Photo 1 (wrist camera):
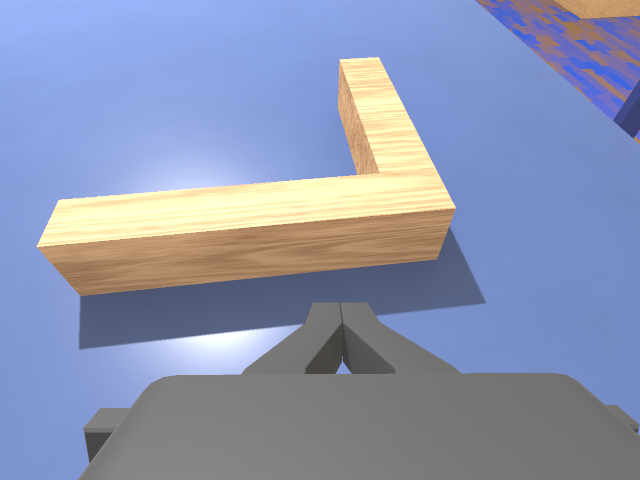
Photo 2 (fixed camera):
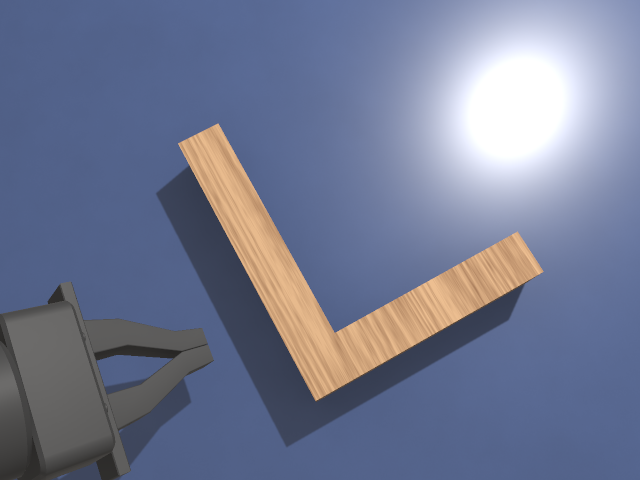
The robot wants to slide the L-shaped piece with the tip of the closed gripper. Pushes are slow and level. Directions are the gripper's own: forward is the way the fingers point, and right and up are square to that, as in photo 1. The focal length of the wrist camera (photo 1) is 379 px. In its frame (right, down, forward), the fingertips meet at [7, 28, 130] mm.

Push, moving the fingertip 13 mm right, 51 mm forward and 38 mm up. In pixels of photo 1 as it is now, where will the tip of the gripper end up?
[363, 194]

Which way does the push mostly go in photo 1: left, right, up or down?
up

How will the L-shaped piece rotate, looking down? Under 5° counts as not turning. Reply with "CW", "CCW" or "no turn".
CCW

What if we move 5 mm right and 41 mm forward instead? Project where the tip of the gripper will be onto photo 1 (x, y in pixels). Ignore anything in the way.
[345, 280]

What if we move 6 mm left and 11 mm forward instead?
[323, 308]

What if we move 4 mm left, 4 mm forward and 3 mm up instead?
[326, 307]

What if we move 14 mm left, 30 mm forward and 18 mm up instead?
[301, 248]

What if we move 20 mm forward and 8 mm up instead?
[337, 280]
